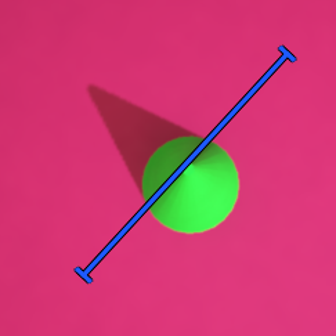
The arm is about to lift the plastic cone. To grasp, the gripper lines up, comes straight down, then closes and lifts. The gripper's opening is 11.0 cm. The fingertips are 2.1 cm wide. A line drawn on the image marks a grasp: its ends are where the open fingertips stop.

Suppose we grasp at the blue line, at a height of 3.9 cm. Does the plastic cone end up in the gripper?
Yes.
